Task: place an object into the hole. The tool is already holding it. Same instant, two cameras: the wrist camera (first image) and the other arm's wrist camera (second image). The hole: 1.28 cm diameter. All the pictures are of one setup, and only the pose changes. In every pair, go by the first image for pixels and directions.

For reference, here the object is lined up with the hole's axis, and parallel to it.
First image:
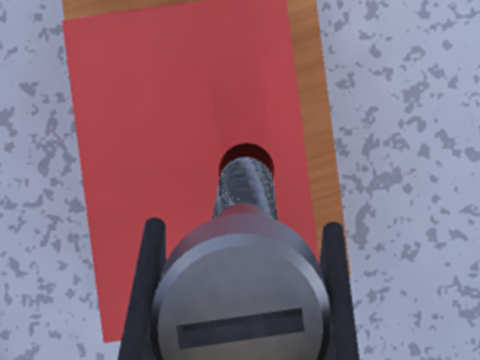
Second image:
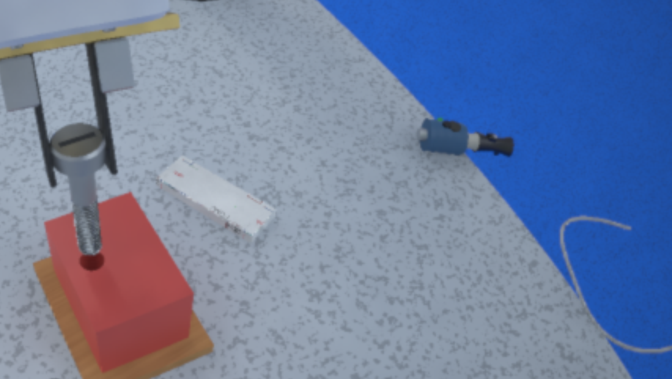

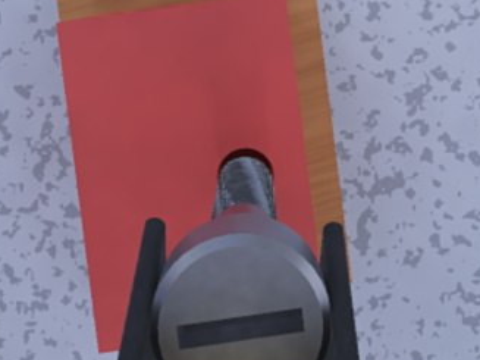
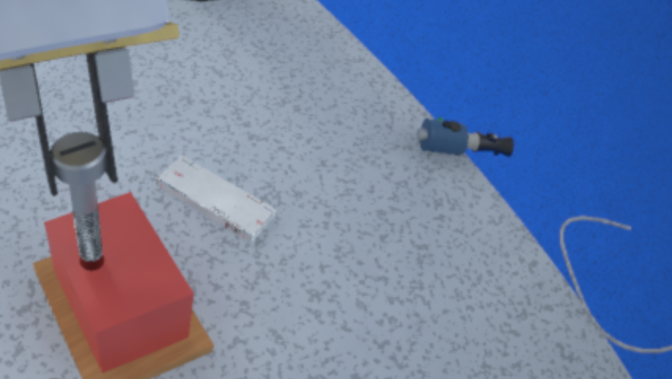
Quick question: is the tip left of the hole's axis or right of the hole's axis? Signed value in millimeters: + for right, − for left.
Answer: 0.0

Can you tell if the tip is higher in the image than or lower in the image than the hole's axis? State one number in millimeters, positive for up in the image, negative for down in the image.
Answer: +0.3

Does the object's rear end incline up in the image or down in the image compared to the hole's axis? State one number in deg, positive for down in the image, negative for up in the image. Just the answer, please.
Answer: 0

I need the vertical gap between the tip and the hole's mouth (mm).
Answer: 7.4 mm

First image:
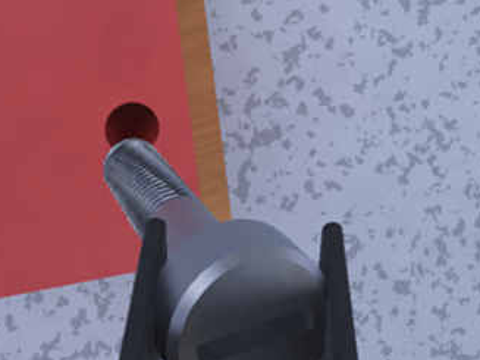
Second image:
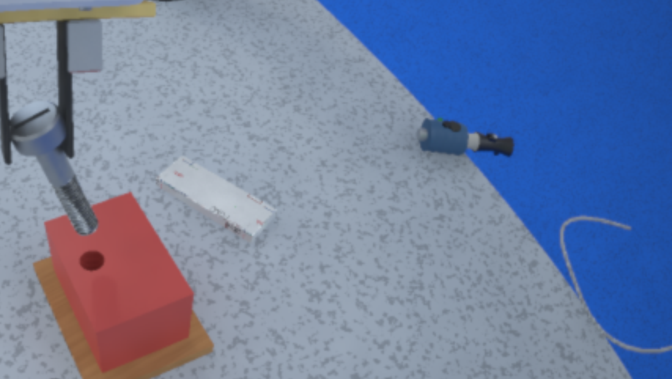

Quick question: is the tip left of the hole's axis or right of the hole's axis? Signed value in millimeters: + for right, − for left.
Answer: -0.2

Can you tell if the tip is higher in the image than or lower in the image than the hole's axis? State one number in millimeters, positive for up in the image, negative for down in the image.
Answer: -2.3

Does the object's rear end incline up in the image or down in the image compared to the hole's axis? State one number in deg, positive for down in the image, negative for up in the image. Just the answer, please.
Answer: +4

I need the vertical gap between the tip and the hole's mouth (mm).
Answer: 24.4 mm

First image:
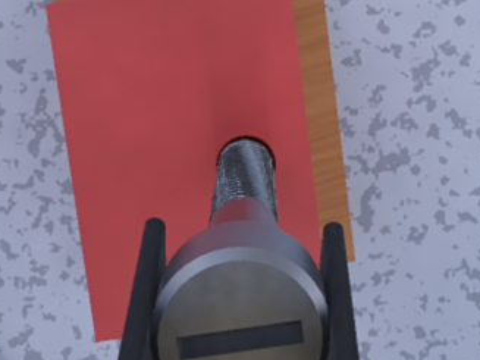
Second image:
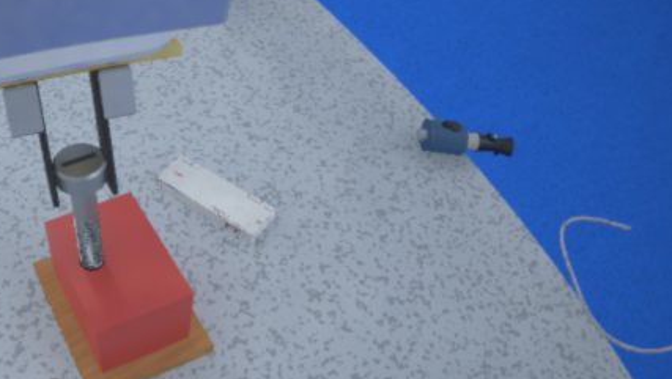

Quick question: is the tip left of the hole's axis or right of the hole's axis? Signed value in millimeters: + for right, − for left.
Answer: -0.2

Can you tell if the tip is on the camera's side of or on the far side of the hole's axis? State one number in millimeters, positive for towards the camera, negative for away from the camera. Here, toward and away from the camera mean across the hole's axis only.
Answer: -0.2

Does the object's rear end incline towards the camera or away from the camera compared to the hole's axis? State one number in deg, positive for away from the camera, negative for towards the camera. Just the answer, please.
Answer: 0

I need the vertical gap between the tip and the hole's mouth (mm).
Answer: 0.5 mm
